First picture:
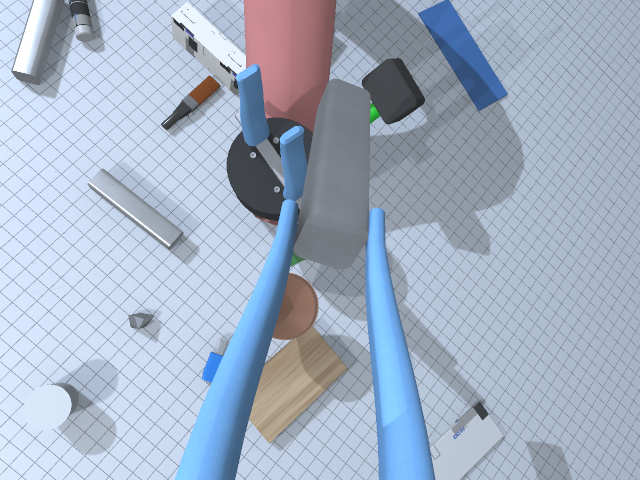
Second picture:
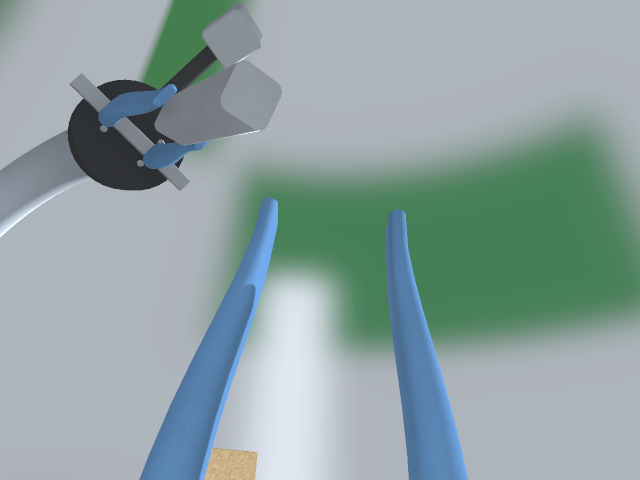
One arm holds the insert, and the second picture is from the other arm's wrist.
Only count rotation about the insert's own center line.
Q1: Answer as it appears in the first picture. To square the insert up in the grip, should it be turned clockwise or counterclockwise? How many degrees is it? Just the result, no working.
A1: 17 degrees counterclockwise
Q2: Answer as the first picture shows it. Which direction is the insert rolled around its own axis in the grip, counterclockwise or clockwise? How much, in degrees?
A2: 17 degrees clockwise
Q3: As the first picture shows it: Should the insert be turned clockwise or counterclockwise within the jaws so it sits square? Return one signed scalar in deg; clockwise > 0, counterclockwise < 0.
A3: -17
